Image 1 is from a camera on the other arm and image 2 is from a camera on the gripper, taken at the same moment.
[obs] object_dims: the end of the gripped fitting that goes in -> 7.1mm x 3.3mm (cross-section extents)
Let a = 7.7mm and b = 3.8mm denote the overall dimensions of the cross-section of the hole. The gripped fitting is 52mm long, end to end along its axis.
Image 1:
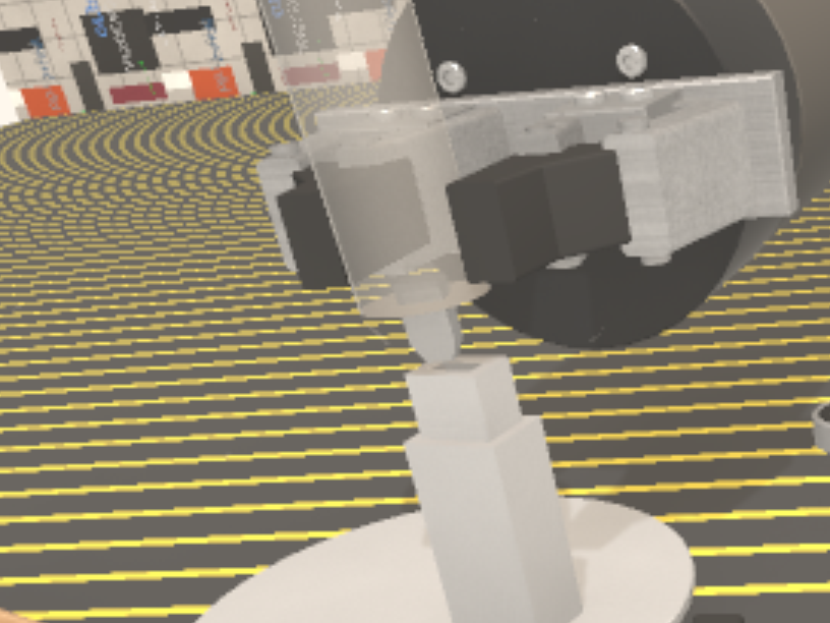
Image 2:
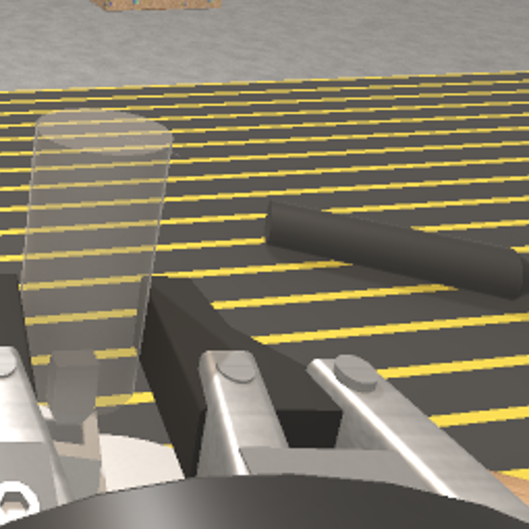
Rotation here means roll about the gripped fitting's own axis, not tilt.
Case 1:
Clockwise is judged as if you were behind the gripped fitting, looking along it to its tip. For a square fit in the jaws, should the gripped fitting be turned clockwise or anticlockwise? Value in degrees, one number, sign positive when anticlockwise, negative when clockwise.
-7
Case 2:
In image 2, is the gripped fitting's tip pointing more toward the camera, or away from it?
away
